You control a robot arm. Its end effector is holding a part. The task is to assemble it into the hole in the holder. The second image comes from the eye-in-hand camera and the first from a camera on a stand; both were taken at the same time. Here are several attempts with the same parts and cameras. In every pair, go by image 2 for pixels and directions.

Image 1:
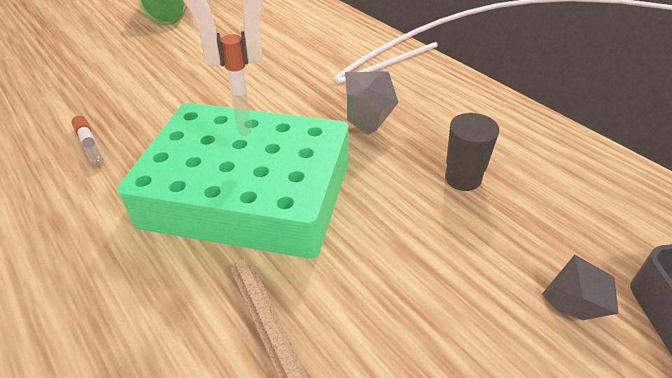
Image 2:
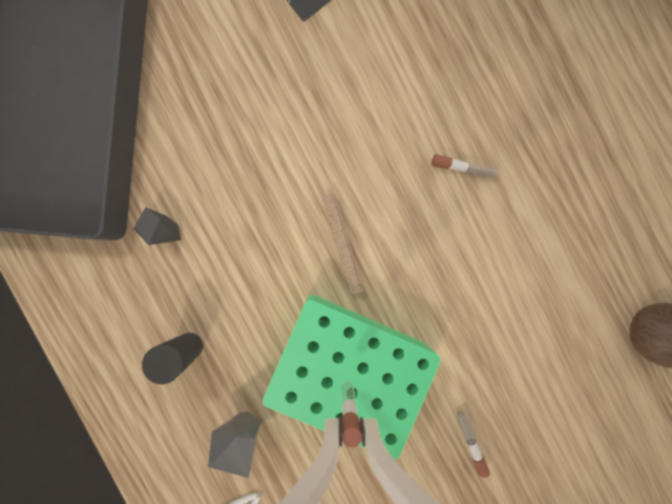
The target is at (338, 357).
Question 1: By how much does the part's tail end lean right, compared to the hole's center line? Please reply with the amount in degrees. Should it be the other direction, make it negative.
-2

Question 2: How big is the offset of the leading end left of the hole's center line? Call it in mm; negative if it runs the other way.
-4
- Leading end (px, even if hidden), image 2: (347, 384)
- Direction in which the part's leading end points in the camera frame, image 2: [0.00, 0.00, 1.00]

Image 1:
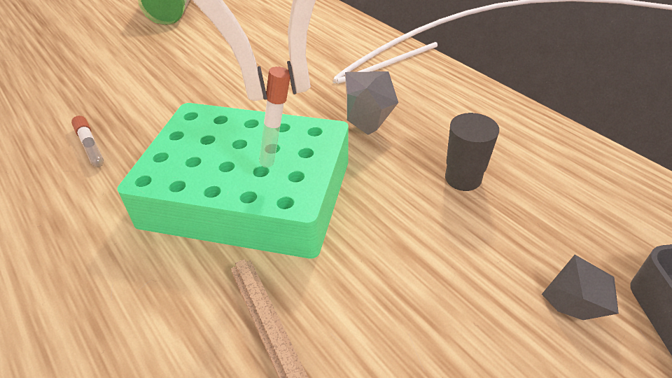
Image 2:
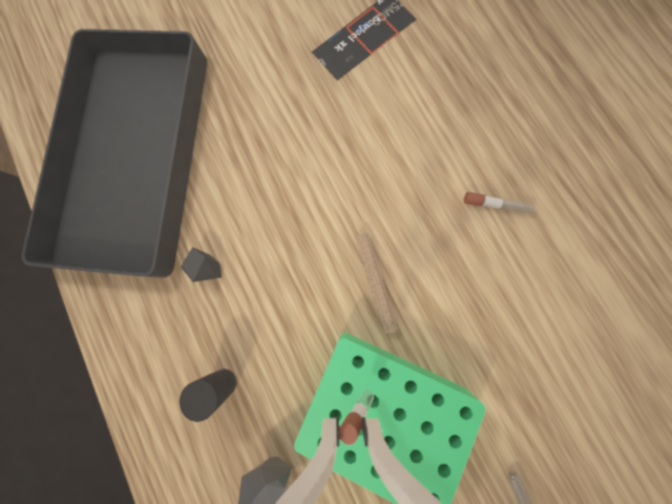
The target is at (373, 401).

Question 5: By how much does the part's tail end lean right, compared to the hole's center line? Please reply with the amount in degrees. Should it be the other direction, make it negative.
-13

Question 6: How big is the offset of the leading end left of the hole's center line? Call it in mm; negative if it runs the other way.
2
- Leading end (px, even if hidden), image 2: (368, 394)
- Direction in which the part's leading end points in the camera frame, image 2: [0.30, 0.12, 0.95]
